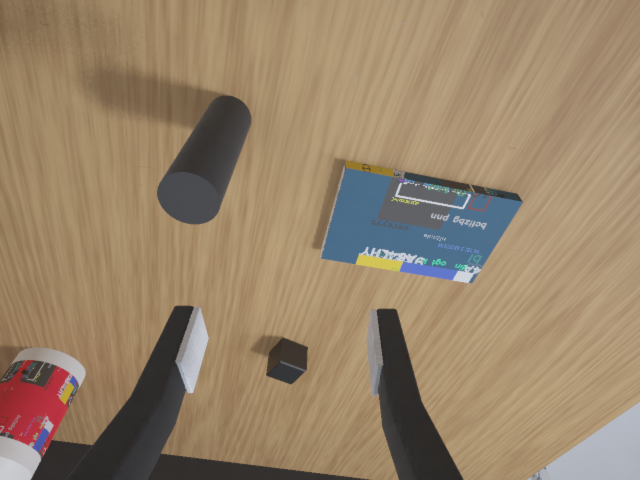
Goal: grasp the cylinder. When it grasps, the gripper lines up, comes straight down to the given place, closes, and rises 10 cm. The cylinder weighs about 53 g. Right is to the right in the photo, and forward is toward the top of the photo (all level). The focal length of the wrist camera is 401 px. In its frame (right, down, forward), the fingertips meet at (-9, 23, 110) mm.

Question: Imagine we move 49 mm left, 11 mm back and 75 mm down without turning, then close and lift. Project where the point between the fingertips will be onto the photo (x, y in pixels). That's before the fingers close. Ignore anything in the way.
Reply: (189, 205)

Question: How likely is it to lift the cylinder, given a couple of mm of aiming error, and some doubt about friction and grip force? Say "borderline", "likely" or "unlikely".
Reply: unlikely

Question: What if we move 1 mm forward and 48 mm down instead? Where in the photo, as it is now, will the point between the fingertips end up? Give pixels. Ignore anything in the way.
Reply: (296, 217)

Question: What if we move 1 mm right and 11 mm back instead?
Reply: (292, 347)

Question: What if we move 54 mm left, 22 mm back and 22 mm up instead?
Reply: (84, 437)

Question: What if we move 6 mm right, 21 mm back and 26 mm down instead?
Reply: (310, 303)
